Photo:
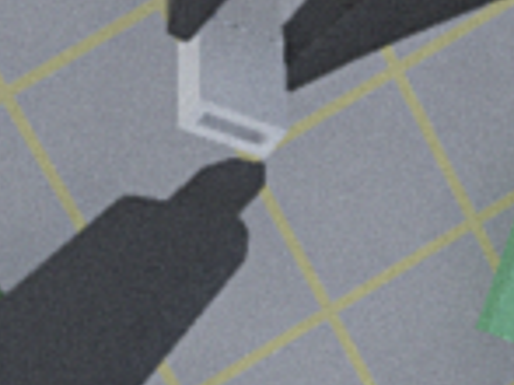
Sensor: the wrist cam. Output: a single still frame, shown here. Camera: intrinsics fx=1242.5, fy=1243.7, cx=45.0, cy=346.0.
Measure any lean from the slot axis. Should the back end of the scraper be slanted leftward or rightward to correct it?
It should be slanted rightward.

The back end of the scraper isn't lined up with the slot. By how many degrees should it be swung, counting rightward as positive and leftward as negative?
+17°

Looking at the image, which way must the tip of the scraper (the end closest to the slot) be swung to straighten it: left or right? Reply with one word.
left

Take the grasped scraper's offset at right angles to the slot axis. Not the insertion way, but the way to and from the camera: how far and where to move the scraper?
1.6 mm closer to the camera

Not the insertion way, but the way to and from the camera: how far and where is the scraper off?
1.6 mm too far from the camera

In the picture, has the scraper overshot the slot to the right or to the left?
It has overshot to the right.

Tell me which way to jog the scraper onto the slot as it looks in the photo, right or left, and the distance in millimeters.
Left, 2.3 millimeters

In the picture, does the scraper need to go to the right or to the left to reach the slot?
It needs to go to the left.

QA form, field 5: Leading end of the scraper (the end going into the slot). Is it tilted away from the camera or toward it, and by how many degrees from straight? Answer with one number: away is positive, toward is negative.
32°

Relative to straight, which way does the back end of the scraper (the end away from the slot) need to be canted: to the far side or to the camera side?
Far side

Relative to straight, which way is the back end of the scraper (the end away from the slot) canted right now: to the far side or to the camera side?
Camera side

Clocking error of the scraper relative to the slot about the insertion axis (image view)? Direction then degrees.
CCW 28 deg

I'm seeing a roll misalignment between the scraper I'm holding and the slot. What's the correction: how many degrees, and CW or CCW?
28° CW
